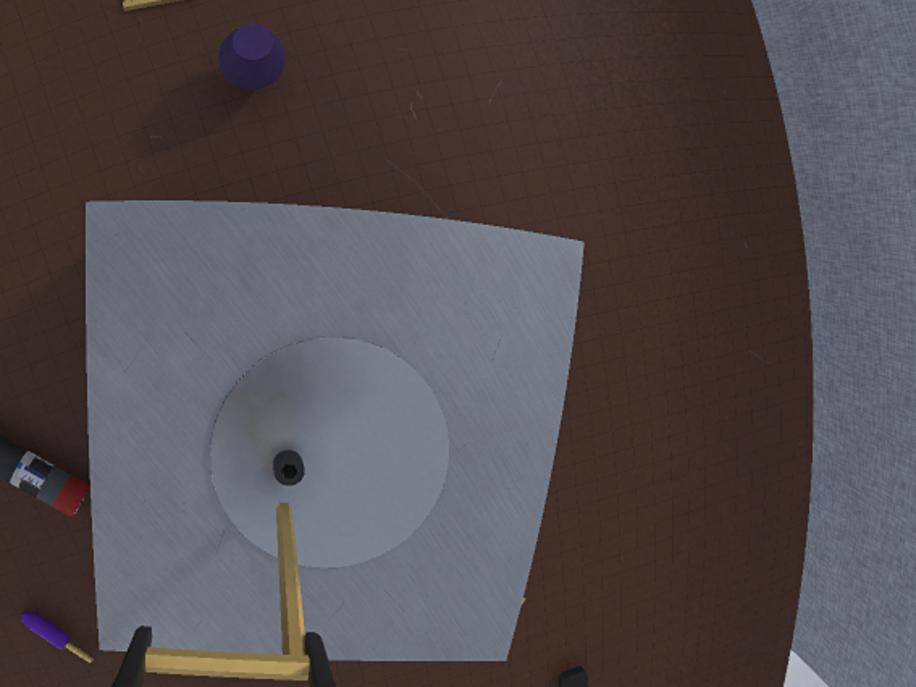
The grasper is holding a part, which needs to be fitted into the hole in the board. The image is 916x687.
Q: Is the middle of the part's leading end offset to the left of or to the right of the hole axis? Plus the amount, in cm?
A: 0.36 cm left
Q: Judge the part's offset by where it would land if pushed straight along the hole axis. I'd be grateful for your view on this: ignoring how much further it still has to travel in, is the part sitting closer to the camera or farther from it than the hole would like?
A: farther
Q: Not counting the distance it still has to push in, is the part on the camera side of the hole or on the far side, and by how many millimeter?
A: On the far side, 9.0 mm.
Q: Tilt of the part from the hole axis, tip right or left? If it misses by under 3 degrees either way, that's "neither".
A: neither
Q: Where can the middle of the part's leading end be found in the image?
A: [283, 508]
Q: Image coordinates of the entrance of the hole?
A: [289, 471]
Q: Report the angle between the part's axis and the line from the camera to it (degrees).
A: 22
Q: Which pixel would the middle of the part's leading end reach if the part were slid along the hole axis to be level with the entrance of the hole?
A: [282, 499]
